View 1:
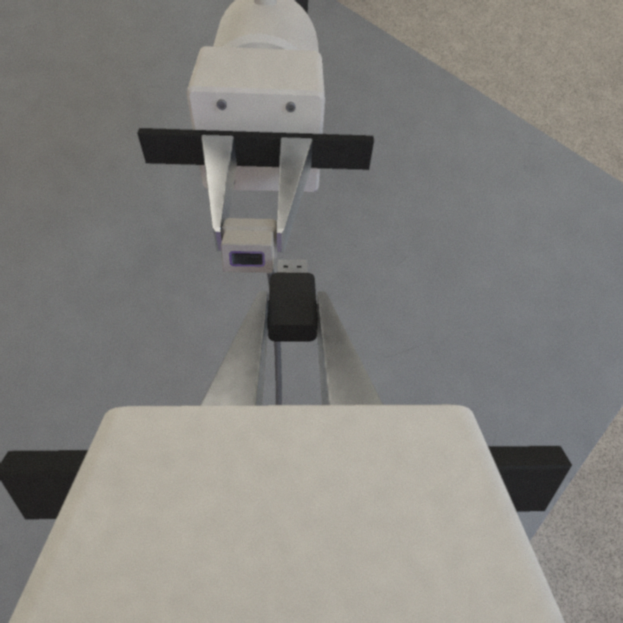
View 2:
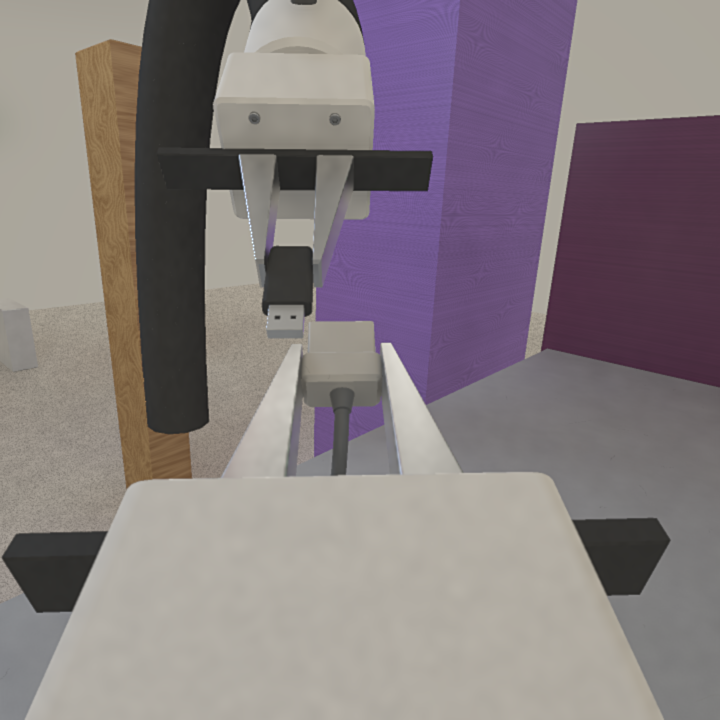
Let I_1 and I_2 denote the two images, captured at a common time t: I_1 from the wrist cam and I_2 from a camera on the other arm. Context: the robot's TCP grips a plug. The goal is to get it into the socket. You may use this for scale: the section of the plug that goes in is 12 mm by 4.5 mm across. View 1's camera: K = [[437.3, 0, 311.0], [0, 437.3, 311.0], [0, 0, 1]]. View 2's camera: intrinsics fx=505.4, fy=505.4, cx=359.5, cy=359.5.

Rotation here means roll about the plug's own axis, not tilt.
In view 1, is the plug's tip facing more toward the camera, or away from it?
Away
